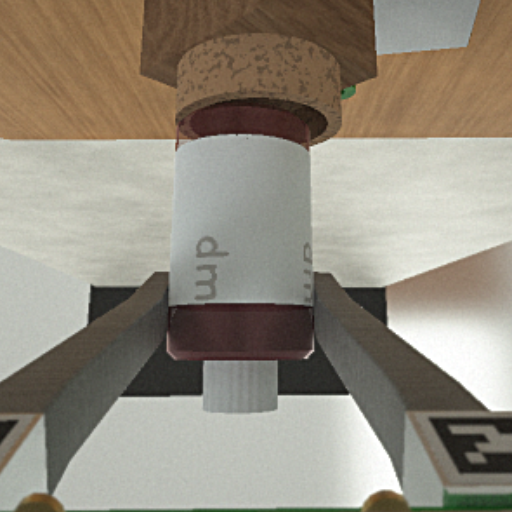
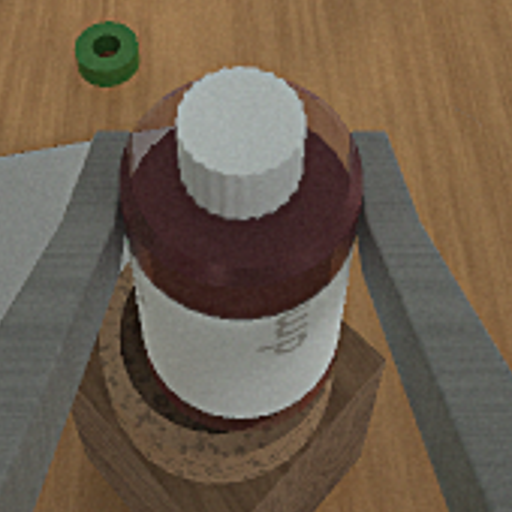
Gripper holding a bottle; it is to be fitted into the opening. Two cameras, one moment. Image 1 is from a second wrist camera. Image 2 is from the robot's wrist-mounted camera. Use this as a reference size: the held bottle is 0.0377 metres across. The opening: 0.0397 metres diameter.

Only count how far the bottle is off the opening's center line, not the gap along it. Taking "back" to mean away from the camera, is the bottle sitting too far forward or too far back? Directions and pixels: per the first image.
too far forward

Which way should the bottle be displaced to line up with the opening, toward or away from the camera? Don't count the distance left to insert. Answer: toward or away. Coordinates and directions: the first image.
away

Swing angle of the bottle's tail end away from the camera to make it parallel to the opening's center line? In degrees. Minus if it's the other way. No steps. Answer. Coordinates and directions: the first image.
0

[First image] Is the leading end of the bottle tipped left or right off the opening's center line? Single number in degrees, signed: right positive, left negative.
0
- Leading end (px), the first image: [243, 126]
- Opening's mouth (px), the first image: [259, 126]
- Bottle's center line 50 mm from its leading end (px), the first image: [241, 305]
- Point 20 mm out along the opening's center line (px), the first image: [258, 193]
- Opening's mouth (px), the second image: [218, 328]
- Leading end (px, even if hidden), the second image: [240, 335]
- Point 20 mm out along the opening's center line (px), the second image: [216, 282]
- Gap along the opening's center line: 1 mm
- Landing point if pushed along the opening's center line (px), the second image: [240, 336]
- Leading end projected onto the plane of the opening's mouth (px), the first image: [243, 123]
